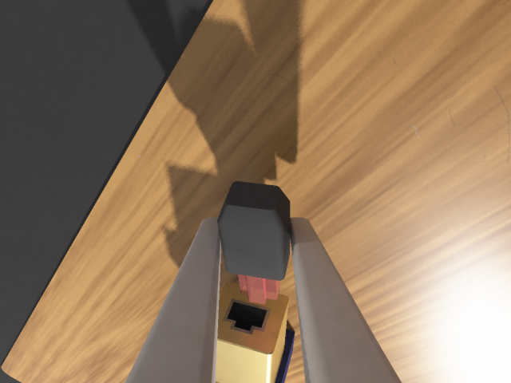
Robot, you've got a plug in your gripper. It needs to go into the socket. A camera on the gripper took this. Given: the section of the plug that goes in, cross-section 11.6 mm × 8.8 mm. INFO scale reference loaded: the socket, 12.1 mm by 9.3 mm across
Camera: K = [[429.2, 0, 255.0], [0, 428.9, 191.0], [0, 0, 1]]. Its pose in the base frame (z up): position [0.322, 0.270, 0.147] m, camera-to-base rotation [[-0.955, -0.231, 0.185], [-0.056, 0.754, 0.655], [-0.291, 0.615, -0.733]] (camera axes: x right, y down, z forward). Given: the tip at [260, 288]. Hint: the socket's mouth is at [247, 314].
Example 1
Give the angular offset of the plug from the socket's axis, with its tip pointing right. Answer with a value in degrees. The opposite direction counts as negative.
4
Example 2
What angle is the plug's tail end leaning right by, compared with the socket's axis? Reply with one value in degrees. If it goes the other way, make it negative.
-4
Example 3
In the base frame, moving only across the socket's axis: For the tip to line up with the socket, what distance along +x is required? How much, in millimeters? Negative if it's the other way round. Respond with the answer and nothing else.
3.8
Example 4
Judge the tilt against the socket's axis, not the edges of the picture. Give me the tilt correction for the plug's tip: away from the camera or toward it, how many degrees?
Toward the camera, 4°
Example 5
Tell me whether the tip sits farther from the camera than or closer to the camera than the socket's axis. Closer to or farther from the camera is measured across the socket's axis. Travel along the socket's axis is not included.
farther
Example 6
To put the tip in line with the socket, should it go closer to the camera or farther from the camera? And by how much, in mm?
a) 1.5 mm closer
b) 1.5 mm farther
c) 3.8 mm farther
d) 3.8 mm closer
a
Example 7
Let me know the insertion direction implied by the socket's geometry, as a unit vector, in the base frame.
[-0.05, 1.00, 0.00]
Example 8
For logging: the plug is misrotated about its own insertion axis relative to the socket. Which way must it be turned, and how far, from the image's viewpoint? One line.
clockwise 4 degrees
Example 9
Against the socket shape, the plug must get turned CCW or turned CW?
CW
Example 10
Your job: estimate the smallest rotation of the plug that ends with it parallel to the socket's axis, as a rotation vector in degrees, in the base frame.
[5, 0, -2]
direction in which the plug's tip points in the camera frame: [0.06, 0.71, 0.70]
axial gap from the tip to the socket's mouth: 12.1 mm
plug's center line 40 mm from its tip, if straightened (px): [263, 194]
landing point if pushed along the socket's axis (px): [260, 310]
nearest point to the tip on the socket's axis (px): [247, 292]
